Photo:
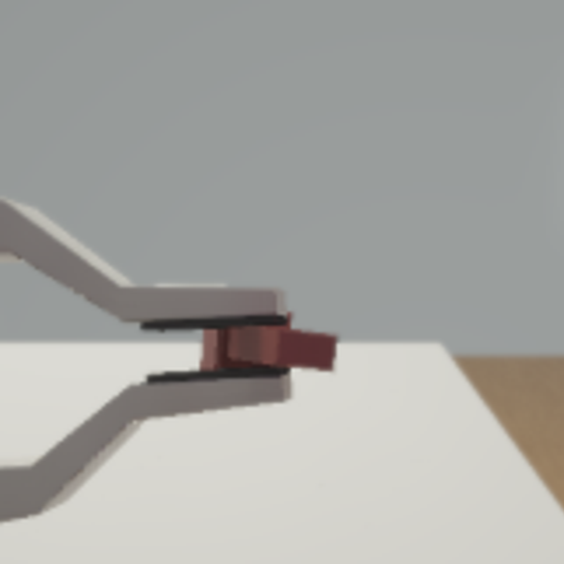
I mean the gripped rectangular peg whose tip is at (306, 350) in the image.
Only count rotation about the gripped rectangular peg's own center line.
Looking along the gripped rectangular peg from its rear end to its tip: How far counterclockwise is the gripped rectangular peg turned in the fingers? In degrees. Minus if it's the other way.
+10
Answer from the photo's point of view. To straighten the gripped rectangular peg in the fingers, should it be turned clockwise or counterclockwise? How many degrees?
Counterclockwise, 10°
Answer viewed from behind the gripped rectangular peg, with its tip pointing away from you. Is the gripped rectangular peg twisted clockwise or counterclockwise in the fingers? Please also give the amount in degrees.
Counterclockwise, 10°
